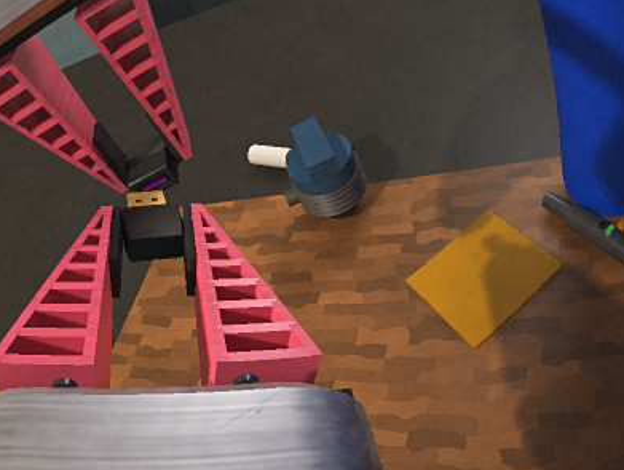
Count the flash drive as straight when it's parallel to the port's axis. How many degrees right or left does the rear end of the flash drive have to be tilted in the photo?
7° left.
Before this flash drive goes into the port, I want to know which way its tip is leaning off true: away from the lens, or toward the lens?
Away from the lens
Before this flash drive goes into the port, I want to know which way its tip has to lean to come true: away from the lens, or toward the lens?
Toward the lens
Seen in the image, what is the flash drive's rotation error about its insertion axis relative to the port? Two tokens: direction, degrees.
clockwise 31
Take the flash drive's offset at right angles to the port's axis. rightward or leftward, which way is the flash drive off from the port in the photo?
leftward
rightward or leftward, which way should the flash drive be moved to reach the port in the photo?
rightward
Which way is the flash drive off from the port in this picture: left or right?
left
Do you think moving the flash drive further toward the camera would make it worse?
Yes
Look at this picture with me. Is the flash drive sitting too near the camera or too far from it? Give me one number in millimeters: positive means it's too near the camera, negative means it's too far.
+2.7 mm
